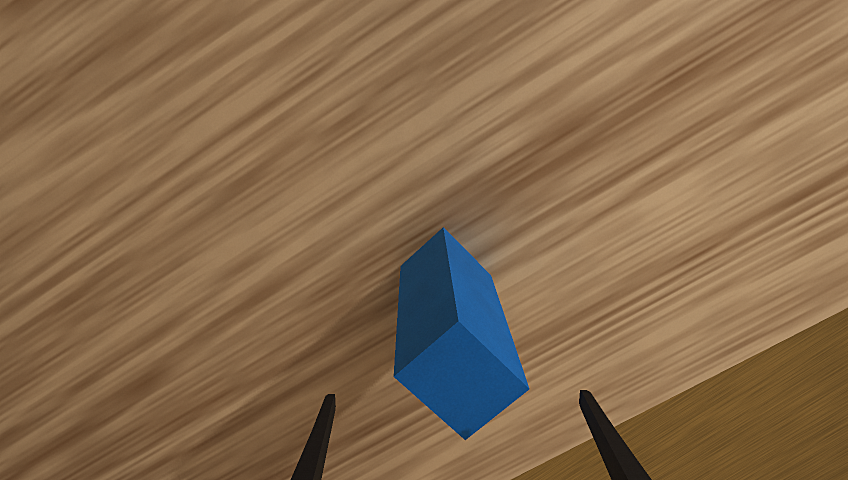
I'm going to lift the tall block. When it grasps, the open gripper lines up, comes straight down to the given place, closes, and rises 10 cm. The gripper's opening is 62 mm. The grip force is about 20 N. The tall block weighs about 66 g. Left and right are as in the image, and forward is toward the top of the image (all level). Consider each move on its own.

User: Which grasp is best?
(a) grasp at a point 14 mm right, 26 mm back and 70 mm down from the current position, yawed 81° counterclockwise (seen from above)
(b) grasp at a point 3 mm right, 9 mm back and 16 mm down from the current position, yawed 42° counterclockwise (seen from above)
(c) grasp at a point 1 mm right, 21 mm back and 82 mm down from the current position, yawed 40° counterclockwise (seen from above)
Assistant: (c)
